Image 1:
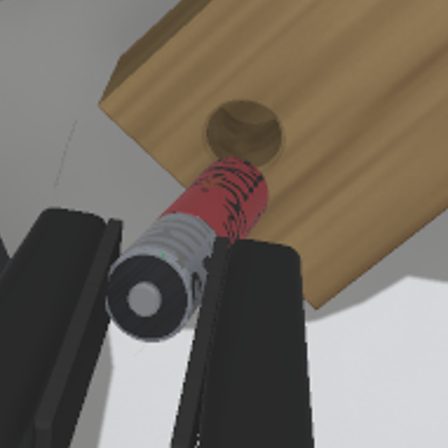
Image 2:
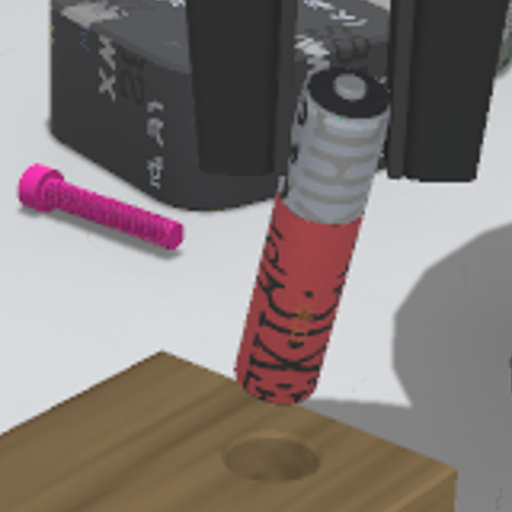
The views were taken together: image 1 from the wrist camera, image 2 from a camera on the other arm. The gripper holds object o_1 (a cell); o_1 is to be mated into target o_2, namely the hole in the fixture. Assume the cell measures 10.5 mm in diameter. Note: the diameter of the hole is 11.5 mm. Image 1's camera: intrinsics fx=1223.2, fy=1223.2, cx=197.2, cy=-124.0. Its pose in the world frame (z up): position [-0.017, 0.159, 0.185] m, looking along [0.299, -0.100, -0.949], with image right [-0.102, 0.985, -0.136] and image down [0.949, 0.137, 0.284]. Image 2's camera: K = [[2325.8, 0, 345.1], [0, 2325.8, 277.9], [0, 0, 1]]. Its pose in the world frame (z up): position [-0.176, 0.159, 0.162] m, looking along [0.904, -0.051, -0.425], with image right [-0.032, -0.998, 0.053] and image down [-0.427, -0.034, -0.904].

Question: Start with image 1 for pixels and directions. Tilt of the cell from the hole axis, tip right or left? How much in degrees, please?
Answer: 9.5° right

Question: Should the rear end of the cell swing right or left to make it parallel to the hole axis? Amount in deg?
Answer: 9.5° right

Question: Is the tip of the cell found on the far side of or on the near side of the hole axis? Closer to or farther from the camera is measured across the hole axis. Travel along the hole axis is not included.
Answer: far side

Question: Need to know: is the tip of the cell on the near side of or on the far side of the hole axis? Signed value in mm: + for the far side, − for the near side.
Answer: 4.2

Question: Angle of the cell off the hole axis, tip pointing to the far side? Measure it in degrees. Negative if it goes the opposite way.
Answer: 13.9

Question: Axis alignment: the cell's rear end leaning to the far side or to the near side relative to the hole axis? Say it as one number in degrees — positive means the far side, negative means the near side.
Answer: -13.9

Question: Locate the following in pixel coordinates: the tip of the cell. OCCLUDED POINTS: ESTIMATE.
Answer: [234, 192]

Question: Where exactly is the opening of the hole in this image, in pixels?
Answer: [243, 137]

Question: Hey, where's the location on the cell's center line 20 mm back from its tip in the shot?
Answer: [200, 233]

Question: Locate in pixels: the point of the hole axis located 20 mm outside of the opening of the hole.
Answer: [229, 208]

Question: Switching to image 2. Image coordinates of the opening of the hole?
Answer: [272, 456]

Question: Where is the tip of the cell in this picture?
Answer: [275, 377]

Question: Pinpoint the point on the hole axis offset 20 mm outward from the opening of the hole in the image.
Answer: [278, 311]

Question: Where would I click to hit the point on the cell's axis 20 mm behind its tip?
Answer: [307, 254]

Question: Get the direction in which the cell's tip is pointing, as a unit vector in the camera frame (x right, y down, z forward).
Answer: [-0.21, 0.76, 0.62]

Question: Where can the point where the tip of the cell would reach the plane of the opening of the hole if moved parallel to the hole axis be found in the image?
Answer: [272, 439]

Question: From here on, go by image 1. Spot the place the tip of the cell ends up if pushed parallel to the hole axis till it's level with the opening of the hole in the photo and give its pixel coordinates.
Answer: [240, 161]

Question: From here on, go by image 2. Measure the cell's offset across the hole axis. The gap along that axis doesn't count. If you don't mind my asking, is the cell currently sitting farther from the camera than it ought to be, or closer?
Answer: farther

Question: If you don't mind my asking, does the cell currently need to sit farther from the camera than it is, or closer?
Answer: closer
